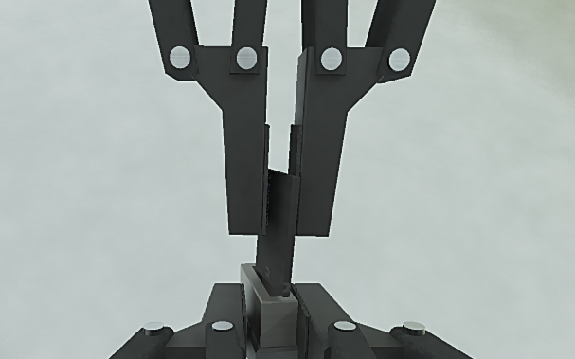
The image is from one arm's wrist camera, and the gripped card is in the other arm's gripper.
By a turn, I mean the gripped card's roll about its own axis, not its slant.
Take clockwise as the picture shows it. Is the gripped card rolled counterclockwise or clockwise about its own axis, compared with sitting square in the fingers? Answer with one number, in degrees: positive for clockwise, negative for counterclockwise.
-16

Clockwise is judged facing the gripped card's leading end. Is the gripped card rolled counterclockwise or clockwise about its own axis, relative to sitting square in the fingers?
clockwise

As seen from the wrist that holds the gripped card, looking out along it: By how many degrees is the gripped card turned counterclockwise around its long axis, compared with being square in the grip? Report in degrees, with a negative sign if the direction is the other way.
+16

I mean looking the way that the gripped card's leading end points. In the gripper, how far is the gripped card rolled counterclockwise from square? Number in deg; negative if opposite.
+16
